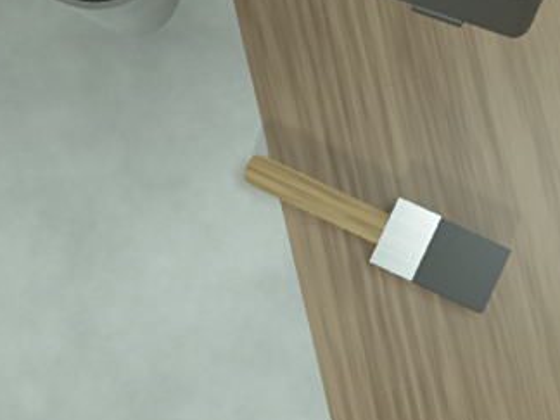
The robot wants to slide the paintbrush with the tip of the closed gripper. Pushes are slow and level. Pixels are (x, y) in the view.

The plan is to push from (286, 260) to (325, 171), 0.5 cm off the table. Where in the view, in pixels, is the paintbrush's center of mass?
(390, 232)

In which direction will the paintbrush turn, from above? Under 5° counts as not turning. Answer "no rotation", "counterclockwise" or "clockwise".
clockwise
